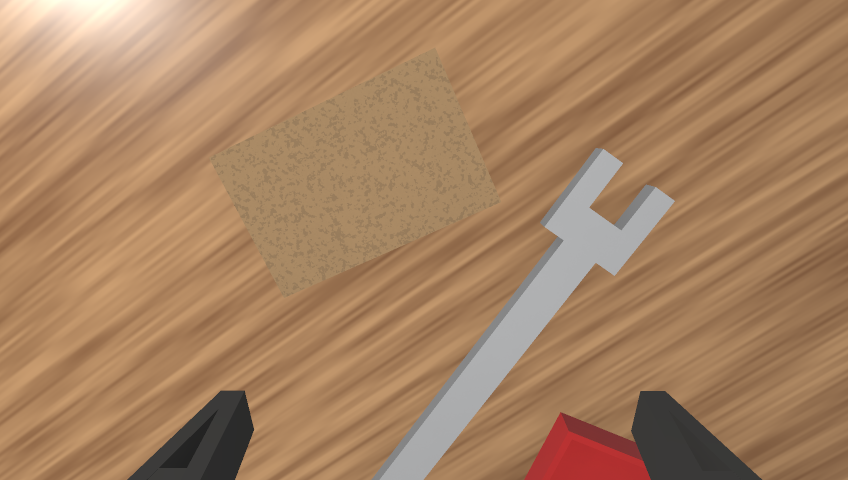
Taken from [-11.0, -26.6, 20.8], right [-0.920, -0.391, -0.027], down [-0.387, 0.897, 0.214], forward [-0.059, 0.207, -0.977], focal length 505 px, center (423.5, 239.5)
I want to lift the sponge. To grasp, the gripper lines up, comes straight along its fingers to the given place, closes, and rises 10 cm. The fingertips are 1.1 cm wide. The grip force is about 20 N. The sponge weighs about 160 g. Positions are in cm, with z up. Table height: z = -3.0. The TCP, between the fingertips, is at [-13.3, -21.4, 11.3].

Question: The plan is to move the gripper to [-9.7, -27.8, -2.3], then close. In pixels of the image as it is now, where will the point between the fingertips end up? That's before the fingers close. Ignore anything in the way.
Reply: [421, 92]

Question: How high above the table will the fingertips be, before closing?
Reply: 0.7 cm

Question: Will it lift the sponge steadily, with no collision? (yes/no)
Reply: no

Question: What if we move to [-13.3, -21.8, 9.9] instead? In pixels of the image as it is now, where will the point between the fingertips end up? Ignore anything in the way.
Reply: [446, 363]

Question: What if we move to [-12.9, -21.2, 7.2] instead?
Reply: [423, 331]

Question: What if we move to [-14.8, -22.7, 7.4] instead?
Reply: [507, 315]

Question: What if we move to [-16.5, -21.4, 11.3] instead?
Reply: [578, 466]

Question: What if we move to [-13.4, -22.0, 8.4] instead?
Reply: [452, 332]

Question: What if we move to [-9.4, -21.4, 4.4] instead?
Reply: [332, 256]

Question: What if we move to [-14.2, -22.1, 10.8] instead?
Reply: [489, 385]
